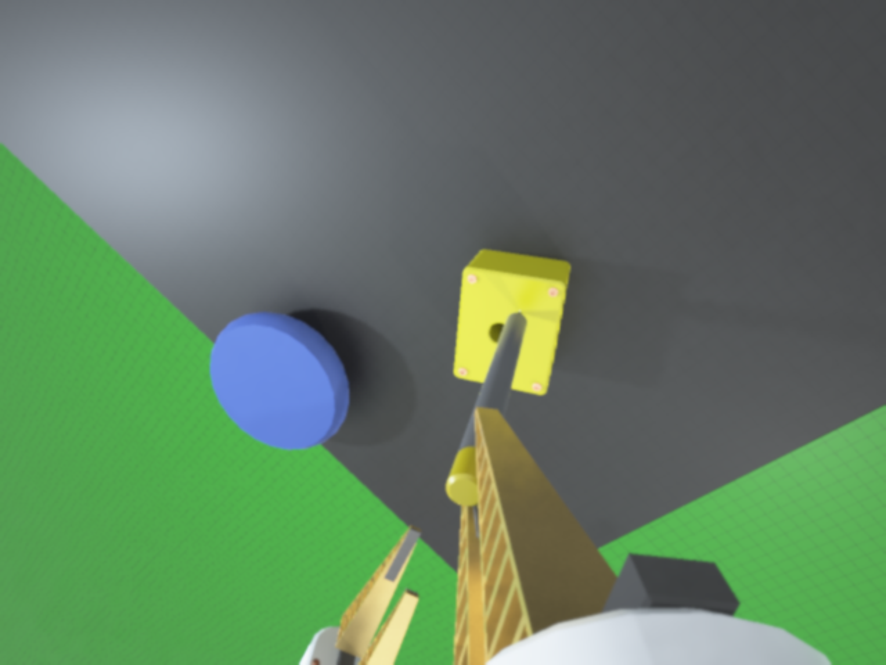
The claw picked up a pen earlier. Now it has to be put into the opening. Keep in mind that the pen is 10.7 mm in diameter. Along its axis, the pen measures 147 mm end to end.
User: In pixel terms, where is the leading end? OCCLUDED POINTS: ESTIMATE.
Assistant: (519, 312)
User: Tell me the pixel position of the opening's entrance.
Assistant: (499, 333)
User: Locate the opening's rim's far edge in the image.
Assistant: (495, 343)
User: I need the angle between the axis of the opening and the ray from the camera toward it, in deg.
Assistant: 26°
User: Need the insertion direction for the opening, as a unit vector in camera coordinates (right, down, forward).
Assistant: [0.28, -0.39, 0.88]
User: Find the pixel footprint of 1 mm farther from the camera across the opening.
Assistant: 1.7
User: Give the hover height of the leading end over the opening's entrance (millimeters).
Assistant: 0 mm
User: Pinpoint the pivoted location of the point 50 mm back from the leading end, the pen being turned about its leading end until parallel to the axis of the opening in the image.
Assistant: (502, 352)
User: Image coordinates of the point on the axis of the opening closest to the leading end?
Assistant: (499, 333)
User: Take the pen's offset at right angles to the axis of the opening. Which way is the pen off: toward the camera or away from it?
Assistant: Toward the camera, 17 mm.
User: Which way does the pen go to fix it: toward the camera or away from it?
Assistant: Away from the camera, 17 mm.
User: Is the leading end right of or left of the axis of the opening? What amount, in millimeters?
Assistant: Right, 5 mm
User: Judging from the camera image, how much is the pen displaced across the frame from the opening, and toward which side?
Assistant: 5 mm toward the right
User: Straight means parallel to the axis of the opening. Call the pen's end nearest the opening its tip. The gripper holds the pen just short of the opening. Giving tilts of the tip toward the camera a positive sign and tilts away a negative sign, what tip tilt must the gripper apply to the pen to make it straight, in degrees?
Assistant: +3°
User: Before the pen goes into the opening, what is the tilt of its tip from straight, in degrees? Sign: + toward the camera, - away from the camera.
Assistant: -3°
